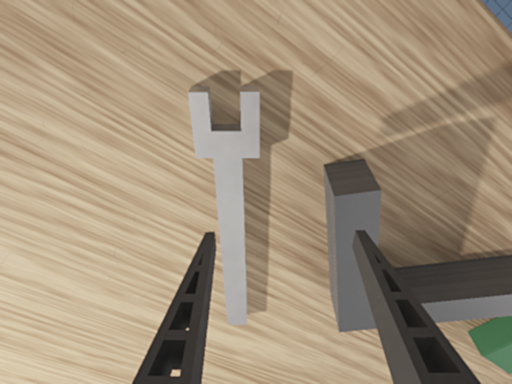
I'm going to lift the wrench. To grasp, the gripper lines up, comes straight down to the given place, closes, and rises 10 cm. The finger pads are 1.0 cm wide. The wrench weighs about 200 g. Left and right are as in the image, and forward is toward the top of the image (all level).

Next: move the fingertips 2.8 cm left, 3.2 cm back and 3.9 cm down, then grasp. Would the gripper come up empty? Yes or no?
No

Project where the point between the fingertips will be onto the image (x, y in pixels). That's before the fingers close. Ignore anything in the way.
(230, 234)

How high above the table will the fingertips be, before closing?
0.6 cm

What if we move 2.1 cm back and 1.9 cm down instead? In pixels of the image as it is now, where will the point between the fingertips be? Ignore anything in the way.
(280, 244)

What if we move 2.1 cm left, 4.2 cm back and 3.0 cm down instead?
(242, 257)

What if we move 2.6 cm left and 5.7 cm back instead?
(233, 315)

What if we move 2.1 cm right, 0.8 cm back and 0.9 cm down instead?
(324, 238)

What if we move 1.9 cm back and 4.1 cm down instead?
(277, 215)

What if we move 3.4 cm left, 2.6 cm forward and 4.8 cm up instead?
(187, 283)
